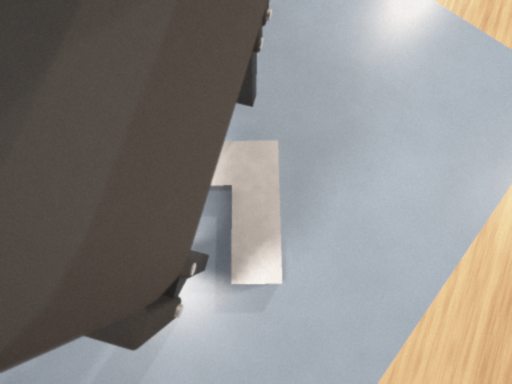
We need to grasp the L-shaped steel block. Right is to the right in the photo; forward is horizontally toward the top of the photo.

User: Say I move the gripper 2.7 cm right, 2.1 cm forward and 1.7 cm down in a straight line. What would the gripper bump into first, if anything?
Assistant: The L-shaped steel block
